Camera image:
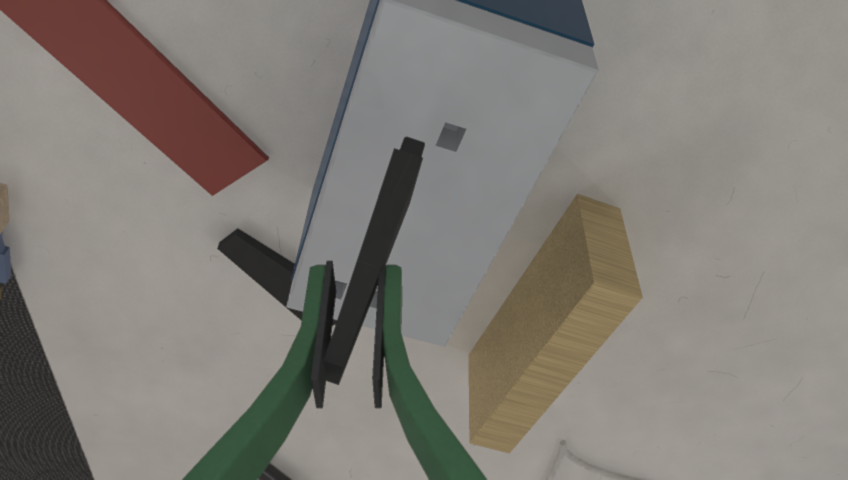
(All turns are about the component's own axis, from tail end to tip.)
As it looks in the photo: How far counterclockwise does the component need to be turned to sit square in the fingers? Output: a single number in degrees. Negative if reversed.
+10
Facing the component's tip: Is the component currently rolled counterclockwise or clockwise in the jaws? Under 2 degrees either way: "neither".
counterclockwise
